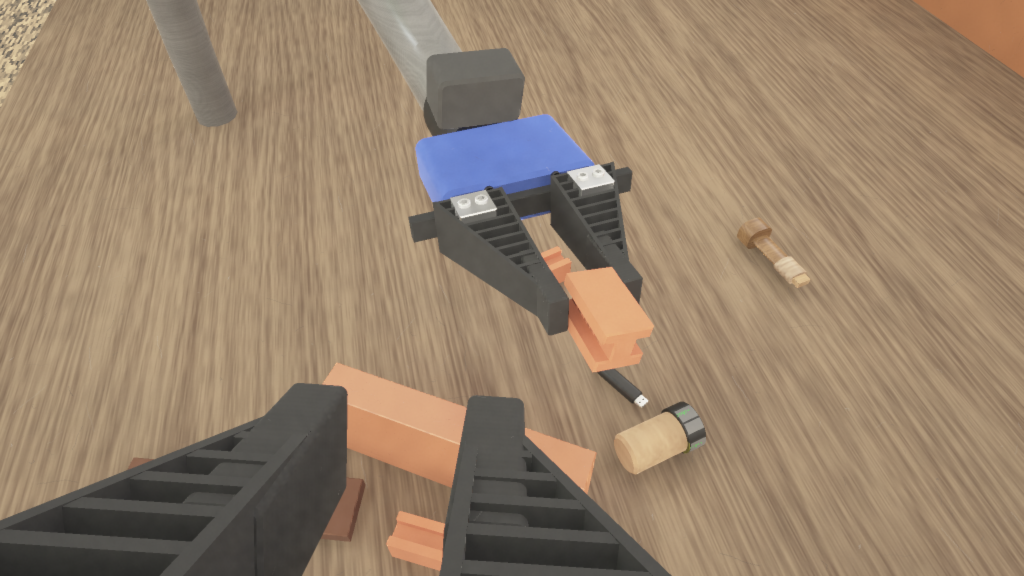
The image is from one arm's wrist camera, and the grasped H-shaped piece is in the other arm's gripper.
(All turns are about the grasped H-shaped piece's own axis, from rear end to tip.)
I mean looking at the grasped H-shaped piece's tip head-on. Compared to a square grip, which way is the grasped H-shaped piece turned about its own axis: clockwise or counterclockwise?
clockwise
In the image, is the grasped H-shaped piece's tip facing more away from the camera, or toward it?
toward
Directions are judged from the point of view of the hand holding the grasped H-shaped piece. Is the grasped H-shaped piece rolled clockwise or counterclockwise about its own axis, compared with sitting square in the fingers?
counterclockwise
